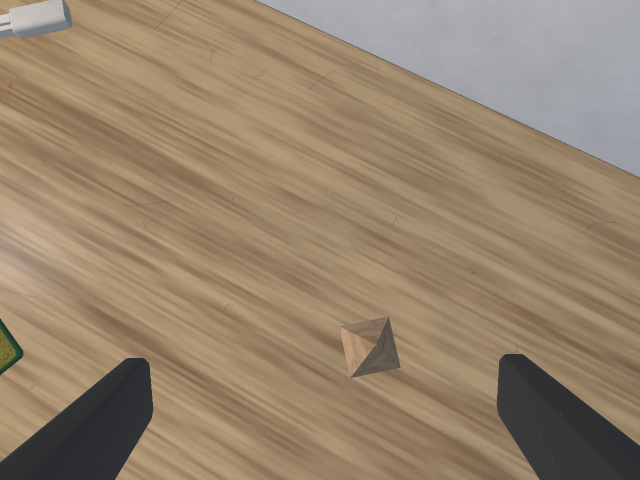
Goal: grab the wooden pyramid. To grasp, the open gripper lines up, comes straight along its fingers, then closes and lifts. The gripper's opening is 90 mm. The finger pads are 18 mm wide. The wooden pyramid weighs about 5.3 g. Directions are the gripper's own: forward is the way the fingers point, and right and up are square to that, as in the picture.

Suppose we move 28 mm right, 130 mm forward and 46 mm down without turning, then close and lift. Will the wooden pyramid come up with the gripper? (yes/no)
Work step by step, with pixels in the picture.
Open fingertips: (291, 348) and (459, 346)
Their height above the table: 8 mm
Way in: clear.
The fingers overlap it by 20 mm from their tips.
Width at the pads: 23 mm
Once gripped, the pads press on it about 25° from head-on.
Weight: about 5.3 g
Center of mass: (371, 346)
The pads can hold that.
Answer: yes
